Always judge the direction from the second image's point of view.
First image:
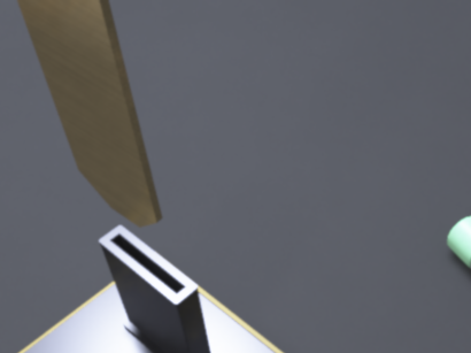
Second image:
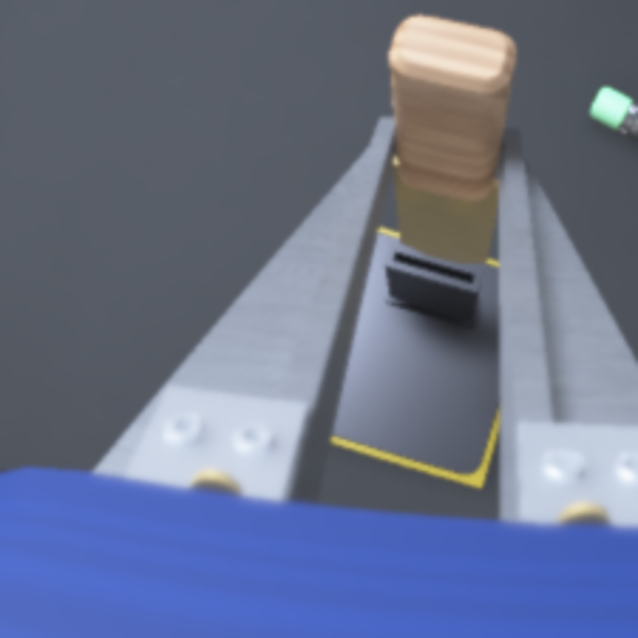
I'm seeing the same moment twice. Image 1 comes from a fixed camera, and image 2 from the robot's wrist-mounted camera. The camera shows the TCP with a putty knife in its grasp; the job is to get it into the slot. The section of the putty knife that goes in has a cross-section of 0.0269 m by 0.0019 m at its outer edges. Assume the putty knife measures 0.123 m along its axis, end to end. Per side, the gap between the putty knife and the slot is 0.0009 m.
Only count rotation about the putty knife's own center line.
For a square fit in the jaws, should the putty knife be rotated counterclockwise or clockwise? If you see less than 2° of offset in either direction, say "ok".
Counterclockwise
